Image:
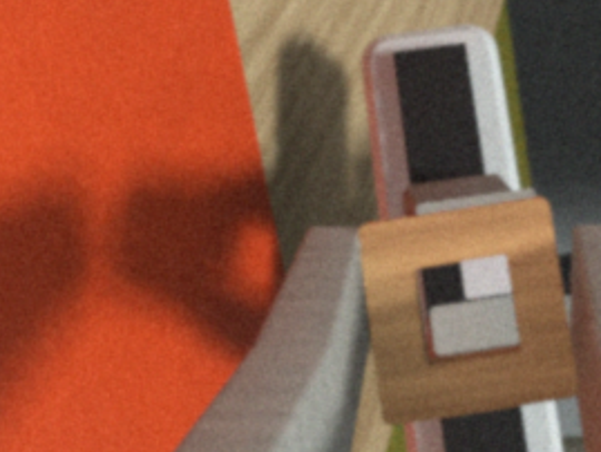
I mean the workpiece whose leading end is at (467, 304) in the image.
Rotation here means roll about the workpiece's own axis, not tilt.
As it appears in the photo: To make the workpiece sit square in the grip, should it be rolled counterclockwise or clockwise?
clockwise

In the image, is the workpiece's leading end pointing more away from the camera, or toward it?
away
